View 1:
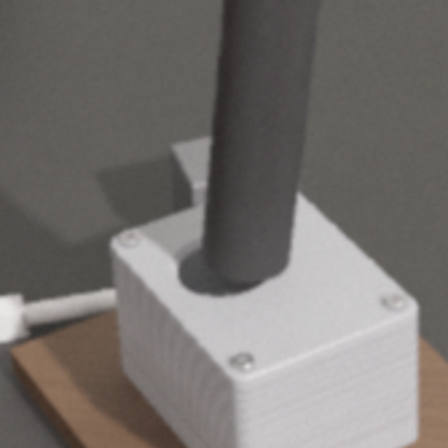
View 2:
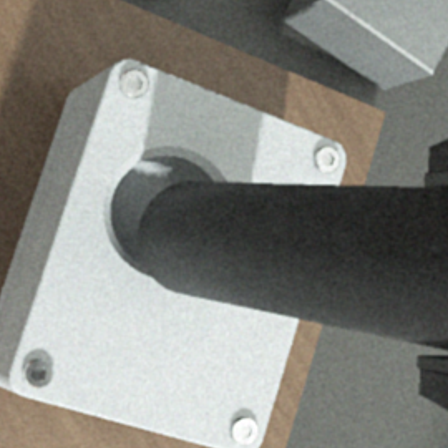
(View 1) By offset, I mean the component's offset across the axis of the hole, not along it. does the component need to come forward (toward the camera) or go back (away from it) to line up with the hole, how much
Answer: back, 1.3 mm

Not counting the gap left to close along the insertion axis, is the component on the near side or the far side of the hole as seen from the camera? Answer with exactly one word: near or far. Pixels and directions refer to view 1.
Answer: near

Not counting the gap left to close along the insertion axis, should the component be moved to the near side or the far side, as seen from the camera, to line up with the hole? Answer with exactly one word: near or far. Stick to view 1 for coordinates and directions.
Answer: far

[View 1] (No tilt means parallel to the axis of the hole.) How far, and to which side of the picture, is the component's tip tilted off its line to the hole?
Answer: 7.6° to the left

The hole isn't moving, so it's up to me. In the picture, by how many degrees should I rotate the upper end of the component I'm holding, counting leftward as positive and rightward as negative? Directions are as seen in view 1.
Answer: 7.6°

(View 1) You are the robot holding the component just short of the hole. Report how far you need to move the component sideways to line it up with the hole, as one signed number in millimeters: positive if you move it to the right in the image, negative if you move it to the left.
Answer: -6.9 mm

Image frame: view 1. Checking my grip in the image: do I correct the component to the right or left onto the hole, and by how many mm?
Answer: Left, 6.9 mm
